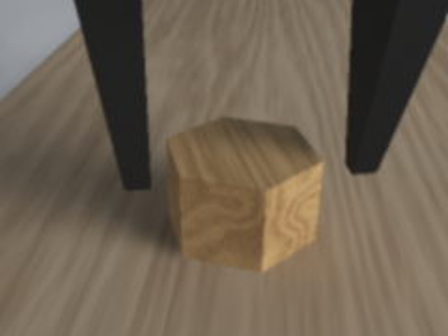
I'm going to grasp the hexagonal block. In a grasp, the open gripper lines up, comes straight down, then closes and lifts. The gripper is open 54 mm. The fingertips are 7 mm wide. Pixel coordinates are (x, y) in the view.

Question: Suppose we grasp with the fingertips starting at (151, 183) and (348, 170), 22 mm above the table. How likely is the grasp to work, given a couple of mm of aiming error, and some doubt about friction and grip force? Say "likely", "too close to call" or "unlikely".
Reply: likely
